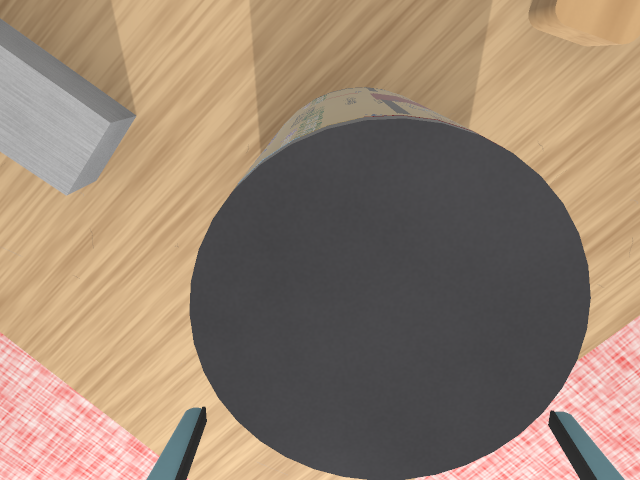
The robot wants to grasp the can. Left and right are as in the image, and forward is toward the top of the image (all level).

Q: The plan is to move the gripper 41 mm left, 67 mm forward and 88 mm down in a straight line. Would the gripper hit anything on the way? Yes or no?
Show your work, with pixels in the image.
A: Path of the gripper's tip: (376, 415) to (243, 91)
Height above the table: 97 mm to 9 mm
After 19 mm, a finger hits the can at (549, 404).
Answer: Yes
